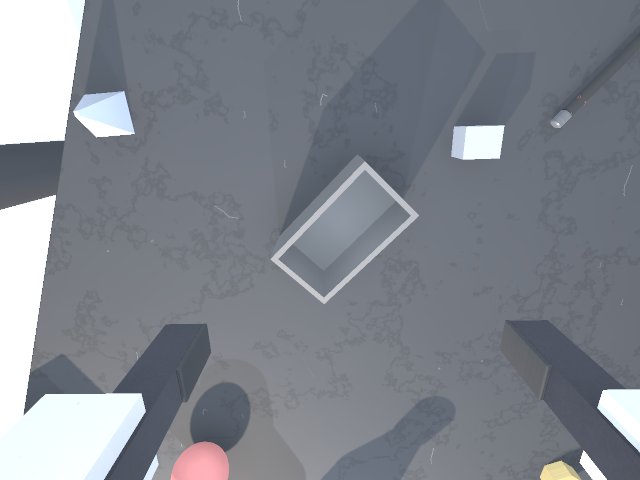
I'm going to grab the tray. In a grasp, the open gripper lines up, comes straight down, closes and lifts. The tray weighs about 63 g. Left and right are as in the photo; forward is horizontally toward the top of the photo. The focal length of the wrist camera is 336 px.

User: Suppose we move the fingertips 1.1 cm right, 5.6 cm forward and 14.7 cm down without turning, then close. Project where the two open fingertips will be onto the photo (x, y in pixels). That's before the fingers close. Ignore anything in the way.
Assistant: (282, 145) and (426, 142)

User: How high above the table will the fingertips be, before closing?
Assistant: 3.1 cm

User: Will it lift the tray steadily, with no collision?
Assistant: No.
